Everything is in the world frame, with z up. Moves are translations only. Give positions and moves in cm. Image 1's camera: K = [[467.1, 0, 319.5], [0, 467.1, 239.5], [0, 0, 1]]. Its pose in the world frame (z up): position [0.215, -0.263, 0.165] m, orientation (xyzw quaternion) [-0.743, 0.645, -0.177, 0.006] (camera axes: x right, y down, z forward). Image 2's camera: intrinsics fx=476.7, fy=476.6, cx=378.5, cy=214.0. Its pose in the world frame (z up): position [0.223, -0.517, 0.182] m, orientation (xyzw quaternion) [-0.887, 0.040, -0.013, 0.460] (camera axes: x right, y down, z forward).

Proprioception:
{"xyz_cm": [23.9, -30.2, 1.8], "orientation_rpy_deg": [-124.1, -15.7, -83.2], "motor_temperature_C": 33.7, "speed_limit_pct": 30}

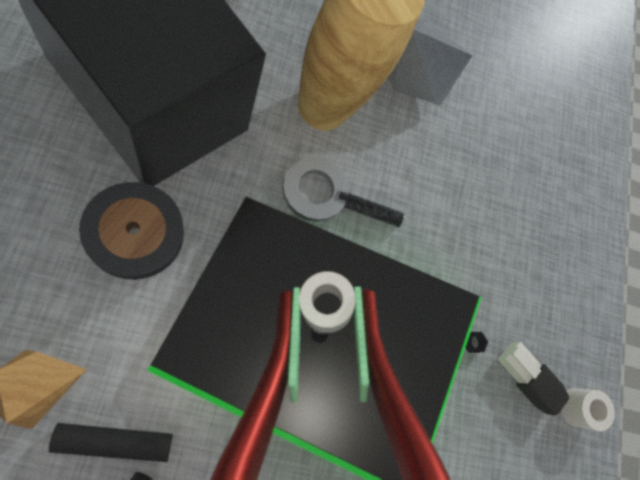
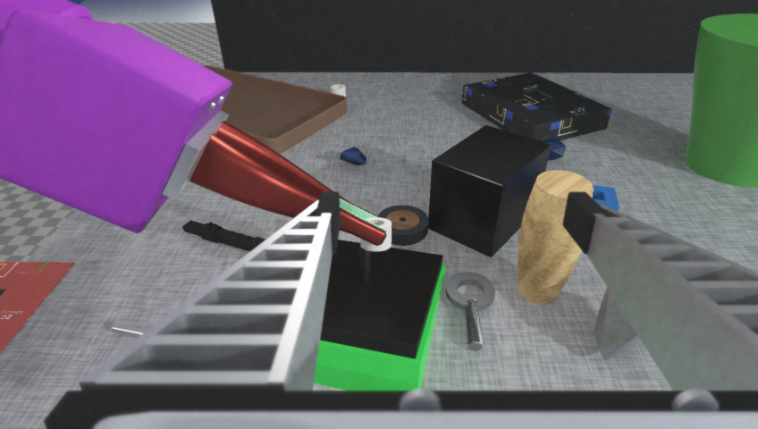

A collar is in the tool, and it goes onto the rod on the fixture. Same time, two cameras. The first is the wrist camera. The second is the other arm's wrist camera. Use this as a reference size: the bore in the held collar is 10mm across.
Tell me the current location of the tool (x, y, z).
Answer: [23.9, -30.2, 1.8]
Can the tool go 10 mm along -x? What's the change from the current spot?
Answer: [-1.0, 0.0, 0.0]
